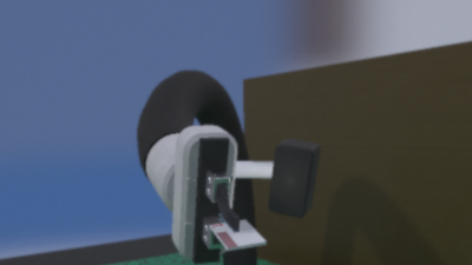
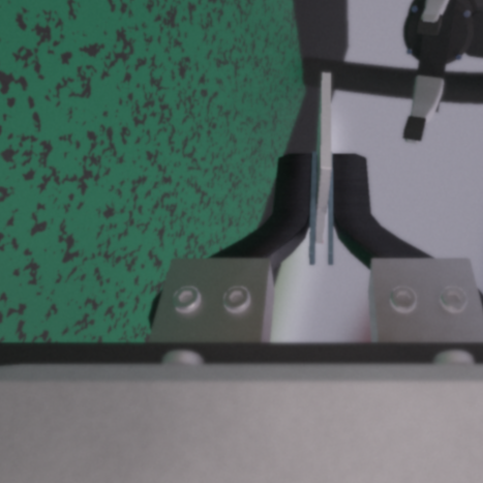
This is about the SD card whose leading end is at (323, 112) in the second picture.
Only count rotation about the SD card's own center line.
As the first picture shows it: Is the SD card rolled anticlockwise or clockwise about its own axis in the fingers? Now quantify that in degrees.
4° anticlockwise
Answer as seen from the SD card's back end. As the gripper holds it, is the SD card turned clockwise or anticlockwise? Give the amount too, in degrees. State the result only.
4° clockwise
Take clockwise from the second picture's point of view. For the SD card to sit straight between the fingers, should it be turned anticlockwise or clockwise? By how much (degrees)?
4° anticlockwise
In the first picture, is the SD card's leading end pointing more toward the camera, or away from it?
Toward
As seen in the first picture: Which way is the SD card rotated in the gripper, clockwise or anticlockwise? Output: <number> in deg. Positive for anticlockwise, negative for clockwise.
+4
